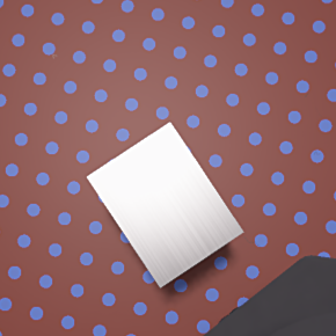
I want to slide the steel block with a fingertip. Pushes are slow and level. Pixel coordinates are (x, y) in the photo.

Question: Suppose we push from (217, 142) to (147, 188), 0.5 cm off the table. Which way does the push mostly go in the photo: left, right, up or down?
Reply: left

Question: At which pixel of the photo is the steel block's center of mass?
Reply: (165, 208)

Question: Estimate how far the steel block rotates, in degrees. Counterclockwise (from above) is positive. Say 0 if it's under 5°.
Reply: 22
